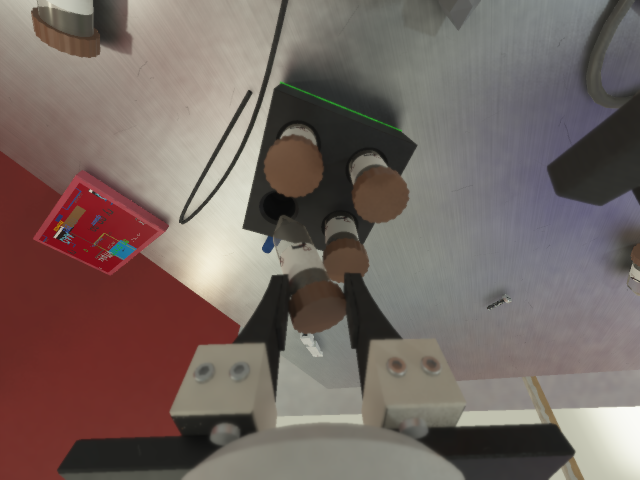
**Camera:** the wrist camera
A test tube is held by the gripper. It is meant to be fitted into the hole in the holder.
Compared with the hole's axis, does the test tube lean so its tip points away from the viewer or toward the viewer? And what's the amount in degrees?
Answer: 2° toward

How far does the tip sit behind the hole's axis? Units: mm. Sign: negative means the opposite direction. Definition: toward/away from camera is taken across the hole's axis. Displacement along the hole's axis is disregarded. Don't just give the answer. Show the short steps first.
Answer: Tip at (283,218), hole at (279,208)
Gap along the axis ≈ 6.5 mm
Pushed straight in, it lands at (284,213)
Its miss has a component of 3.4 px away from the viewer
Scale that way ≈ 1.44 px/mm
Offset = 3.4 / 1.44 = 2.4 mm
So: +2.4

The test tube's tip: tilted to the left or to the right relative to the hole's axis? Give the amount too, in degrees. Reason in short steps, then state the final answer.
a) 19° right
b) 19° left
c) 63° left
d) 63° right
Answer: Tip at (283,218)
50 mm back along its center line: (307,280)
If it were straight, that would be at (272,275)
The difference has a component of 36.0 px to the right
At about 2.24 px/mm, that's 36.0 / 2.24 = 16.1 mm
Its back end leans asin(16.1 / 50) = 19° that way, so its tip points to the left
So: b
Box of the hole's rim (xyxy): [262, 193, 295, 222]
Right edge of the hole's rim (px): (295,212)
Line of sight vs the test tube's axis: 37°
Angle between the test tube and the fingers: 20°
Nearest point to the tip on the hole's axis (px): (277,213)
